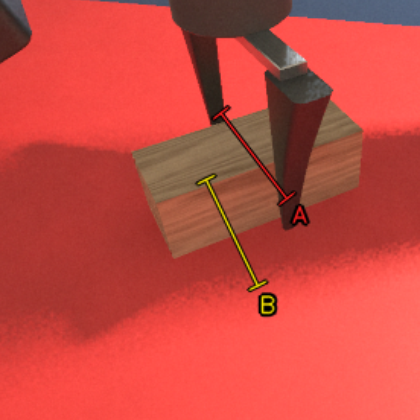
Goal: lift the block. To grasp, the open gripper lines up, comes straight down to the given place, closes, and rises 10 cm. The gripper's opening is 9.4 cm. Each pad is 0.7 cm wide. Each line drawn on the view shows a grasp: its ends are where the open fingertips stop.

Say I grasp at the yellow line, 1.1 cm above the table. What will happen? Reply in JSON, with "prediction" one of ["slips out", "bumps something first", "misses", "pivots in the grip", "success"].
{"prediction": "bumps something first"}
